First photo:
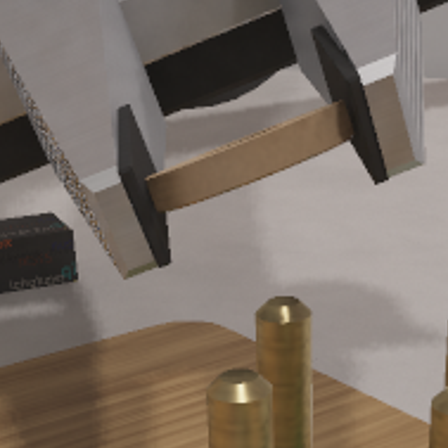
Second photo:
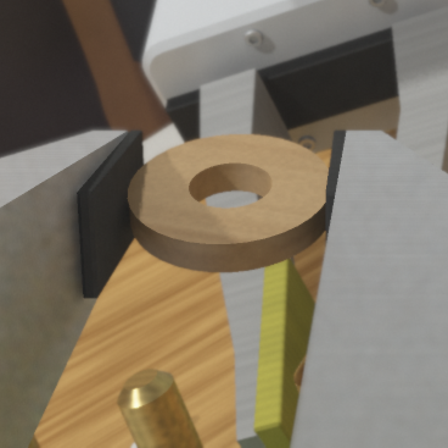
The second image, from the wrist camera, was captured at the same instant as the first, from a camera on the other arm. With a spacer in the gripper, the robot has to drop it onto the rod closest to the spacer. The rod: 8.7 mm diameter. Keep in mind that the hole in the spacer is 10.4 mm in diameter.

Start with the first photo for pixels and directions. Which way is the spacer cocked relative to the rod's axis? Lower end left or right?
Right
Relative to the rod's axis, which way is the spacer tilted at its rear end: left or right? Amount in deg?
18° left
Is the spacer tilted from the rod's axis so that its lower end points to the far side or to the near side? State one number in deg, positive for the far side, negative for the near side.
-10
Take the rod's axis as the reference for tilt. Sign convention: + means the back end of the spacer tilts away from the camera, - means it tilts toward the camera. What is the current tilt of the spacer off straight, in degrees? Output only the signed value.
+10
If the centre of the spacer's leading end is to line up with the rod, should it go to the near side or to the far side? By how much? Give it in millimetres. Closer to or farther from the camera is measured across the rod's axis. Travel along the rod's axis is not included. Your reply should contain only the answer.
3.4 mm to the near side
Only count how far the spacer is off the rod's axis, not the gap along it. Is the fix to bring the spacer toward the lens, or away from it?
Toward the lens, 3.4 mm.
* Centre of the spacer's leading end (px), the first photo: (255, 175)
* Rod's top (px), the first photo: (238, 376)
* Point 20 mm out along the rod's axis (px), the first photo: (233, 221)
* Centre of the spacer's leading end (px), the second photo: (232, 213)
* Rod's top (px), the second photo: (319, 356)
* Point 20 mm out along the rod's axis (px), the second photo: (269, 227)
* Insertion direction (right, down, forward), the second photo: [0.31, 0.91, 0.29]
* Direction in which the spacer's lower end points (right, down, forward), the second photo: [0.00, 0.88, 0.47]
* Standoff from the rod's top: 24.5 mm
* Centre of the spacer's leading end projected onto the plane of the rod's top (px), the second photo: (296, 375)
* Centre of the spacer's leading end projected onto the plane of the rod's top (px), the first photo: (260, 365)
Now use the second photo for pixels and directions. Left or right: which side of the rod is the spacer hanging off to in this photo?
left
